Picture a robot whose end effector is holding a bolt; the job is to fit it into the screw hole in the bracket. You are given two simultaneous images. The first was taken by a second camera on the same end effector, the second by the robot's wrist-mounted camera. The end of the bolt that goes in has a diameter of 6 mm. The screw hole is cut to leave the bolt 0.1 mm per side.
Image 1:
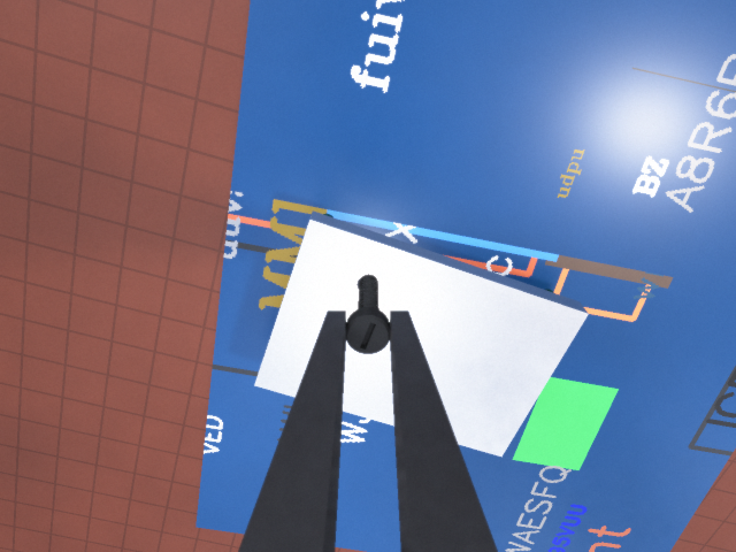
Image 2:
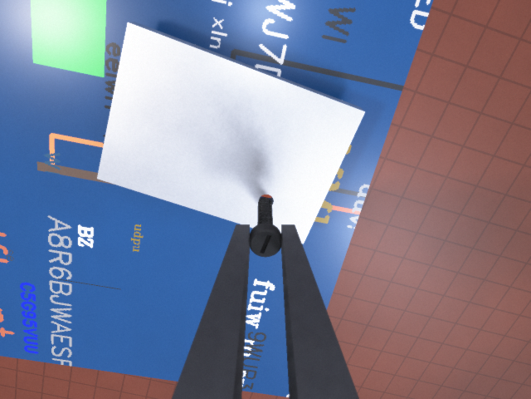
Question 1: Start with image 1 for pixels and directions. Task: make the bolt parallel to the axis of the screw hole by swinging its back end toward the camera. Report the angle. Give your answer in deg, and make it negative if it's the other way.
-1

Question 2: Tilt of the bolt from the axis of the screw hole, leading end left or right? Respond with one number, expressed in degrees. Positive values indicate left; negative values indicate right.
0
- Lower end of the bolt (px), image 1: (368, 282)
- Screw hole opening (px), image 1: (367, 284)
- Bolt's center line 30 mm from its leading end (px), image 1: (367, 332)
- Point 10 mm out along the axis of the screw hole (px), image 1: (366, 300)
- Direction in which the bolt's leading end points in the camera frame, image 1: [0.01, -0.41, 0.91]
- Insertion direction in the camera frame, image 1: [0.00, -0.43, 0.90]
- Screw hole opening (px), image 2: (266, 201)
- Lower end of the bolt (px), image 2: (264, 203)
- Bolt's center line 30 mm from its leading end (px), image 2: (265, 241)
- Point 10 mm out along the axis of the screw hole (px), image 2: (266, 212)
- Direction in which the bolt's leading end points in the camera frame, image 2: [-0.01, -0.44, 0.90]
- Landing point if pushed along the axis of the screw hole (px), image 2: (264, 202)
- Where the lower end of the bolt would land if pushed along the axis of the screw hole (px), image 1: (368, 282)

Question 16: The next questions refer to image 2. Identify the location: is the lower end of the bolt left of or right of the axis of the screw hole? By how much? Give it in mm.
Left, 0.5 mm
